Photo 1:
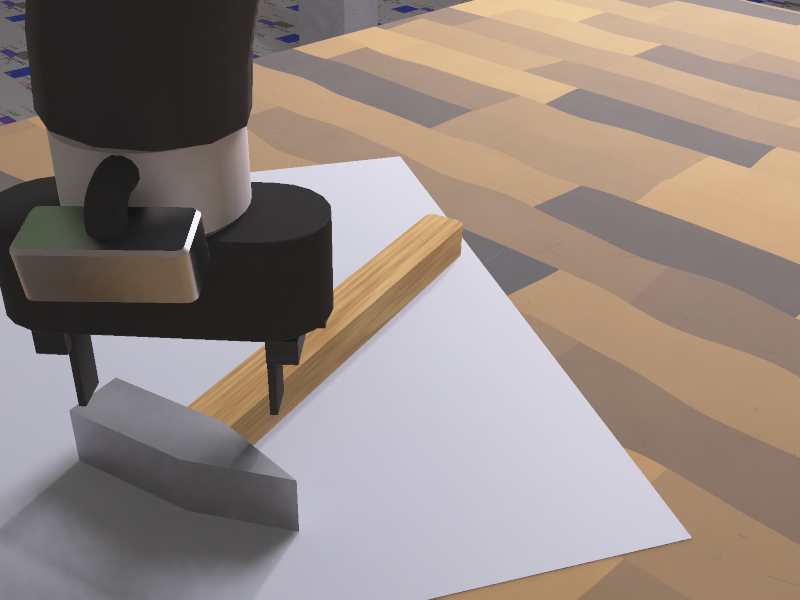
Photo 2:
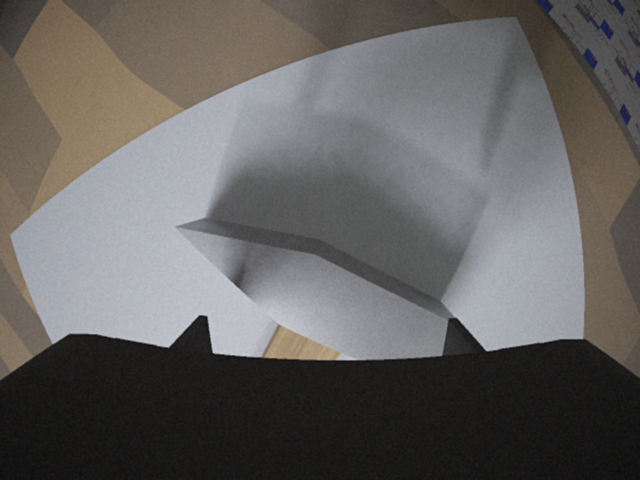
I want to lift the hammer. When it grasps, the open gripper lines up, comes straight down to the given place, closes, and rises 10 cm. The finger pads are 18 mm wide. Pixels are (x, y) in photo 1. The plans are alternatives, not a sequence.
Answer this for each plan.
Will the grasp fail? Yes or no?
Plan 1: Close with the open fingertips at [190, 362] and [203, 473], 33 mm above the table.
Yes
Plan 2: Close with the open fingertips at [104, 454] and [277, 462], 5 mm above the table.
Yes
